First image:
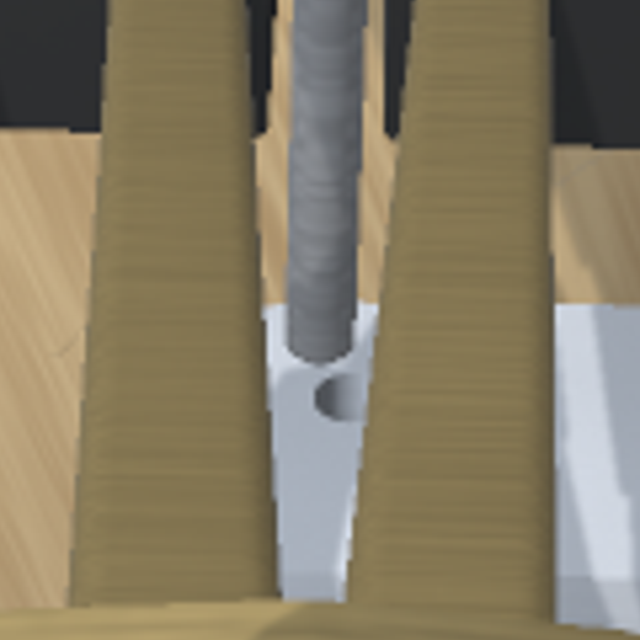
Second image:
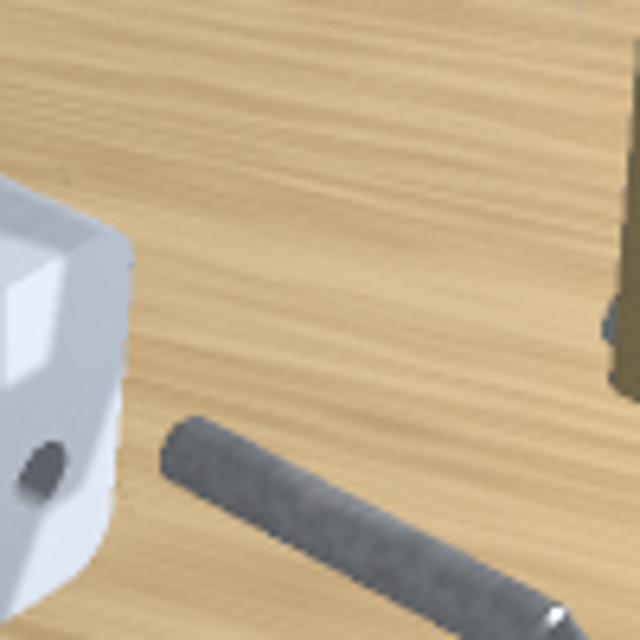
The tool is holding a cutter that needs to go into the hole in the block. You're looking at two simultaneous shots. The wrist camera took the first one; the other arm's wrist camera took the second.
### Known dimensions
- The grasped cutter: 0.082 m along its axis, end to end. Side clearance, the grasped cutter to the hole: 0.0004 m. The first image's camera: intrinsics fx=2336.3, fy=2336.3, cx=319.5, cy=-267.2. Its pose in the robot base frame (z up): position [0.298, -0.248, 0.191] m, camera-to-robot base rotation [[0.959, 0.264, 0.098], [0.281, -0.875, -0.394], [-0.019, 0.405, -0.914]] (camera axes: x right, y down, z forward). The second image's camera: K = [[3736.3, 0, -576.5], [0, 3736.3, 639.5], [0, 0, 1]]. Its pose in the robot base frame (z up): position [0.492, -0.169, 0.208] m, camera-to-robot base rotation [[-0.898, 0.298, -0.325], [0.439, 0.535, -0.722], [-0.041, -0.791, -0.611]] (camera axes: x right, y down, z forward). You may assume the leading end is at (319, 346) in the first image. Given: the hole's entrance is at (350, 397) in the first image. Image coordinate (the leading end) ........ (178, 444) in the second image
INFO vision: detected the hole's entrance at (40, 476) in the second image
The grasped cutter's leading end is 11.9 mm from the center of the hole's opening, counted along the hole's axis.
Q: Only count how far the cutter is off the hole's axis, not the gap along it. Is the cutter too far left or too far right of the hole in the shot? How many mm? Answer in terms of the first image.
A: Left, 2.7 mm

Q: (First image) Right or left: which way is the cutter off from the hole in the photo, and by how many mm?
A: Left, 2.7 mm
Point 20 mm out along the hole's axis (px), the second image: (229, 574)
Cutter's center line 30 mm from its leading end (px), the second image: (479, 604)
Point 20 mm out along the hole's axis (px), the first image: (351, 214)
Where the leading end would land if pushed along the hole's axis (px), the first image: (320, 456)

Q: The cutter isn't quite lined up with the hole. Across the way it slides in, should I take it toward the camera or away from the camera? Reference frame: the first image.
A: away
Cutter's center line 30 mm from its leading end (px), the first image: (328, 43)
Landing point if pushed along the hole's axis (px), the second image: (66, 388)

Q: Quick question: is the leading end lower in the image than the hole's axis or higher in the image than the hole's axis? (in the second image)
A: Higher
